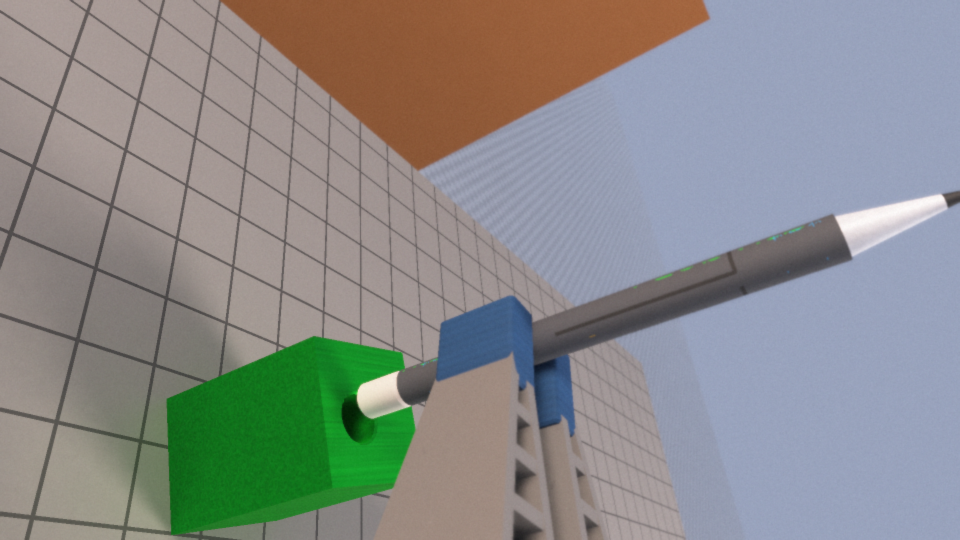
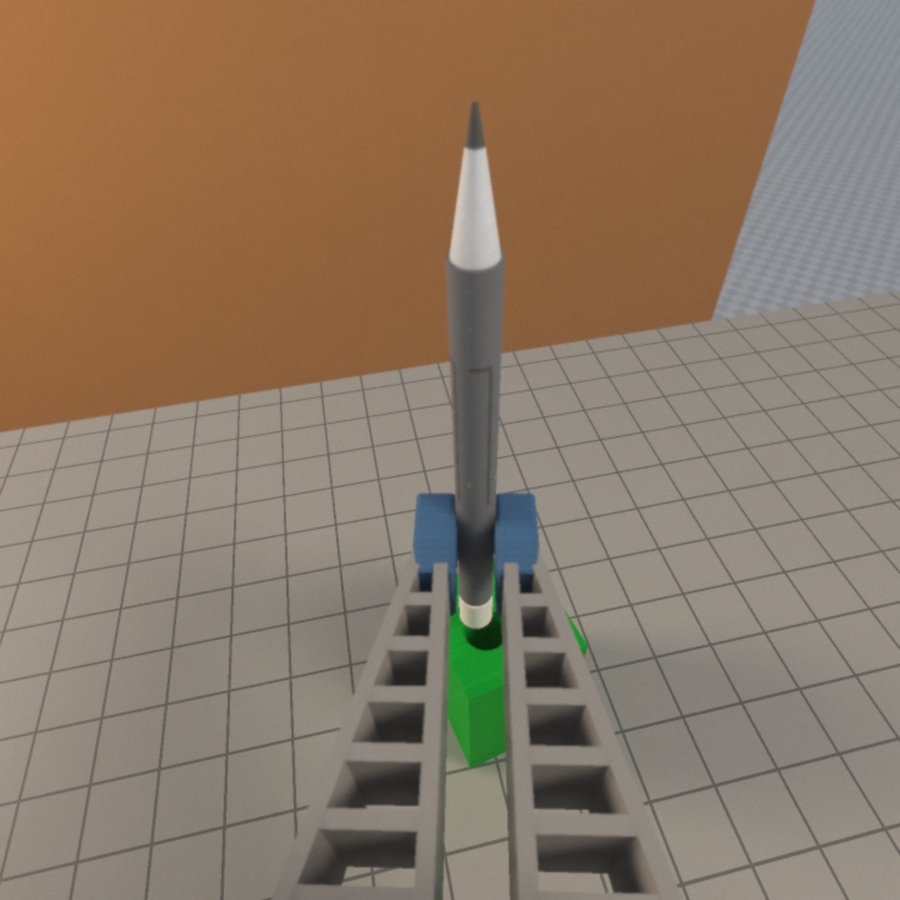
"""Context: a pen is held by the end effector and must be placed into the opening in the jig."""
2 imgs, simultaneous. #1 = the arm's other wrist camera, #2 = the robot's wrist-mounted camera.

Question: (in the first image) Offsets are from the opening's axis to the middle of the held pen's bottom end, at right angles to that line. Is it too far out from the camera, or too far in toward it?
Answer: Too far in toward the camera, 0.8 mm.
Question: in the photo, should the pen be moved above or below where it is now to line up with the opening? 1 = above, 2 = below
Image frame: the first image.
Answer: 2
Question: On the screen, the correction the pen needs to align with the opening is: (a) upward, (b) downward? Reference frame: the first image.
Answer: (b) downward
